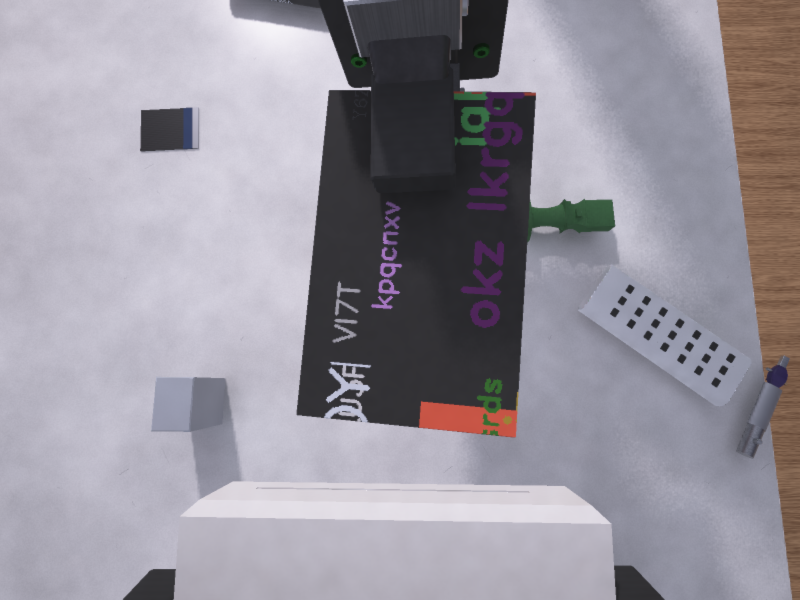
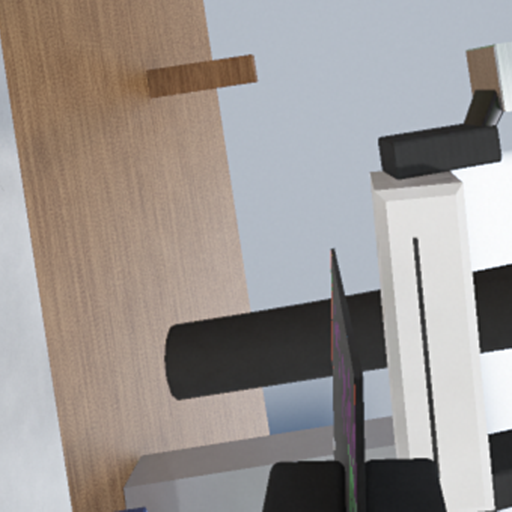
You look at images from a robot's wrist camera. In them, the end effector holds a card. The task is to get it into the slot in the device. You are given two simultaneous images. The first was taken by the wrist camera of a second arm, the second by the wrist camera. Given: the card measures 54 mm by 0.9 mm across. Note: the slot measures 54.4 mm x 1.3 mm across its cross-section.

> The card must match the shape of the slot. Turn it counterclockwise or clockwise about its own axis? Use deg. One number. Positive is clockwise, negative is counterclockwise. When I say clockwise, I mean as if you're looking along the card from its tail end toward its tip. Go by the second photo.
-4

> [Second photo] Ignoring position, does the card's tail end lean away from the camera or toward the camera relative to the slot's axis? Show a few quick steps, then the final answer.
If it were straight, the card would be seen about 22° from end-on
It's seen about 17° from end-on
Its tail end leans 22 - 17 = 5° toward the camera, so its tip points away from the camera
Answer: toward

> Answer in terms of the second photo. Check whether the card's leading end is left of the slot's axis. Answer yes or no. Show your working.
Tip at (334, 379), slot at (426, 358)
Gap along the axis ≈ 10.6 mm
Pushed straight in, it lands at (335, 359)
Its miss has a component of 90.5 px left
Scale that way ≈ 4.45 px/mm
Offset = 90.5 / 4.45 = 20.3 mm
Answer: yes

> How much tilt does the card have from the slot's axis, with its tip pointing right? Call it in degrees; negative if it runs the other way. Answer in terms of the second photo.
-3
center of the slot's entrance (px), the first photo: (391, 489)
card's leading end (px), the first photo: (402, 426)
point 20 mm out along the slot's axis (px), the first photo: (391, 388)
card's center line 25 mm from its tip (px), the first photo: (411, 324)
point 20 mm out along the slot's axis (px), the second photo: (437, 396)
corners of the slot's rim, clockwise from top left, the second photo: (412, 242), (418, 241), (440, 474), (434, 475)
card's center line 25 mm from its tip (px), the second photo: (339, 425)
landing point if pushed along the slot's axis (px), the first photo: (402, 470)

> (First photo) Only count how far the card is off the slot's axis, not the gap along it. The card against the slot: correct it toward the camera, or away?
toward the camera

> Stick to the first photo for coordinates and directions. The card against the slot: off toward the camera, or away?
away
